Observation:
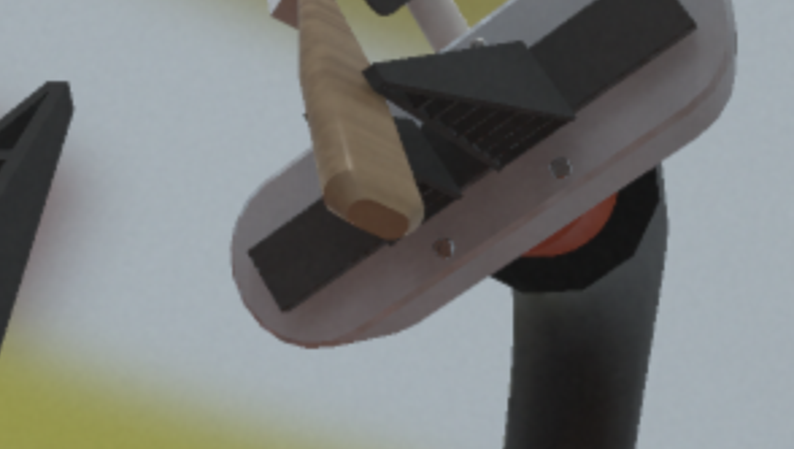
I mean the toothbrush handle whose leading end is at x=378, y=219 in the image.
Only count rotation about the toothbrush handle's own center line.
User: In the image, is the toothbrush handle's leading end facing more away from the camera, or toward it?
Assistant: toward

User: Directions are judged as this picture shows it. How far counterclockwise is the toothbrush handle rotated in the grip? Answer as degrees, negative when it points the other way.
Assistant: 20.4

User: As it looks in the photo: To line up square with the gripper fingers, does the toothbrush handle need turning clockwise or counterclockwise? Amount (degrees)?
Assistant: clockwise, 20.4°

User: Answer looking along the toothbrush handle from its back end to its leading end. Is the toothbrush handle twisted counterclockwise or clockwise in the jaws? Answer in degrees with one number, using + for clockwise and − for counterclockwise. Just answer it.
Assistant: 20.4

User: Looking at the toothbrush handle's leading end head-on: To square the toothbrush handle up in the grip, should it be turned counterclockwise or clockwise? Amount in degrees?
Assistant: clockwise, 20.4°
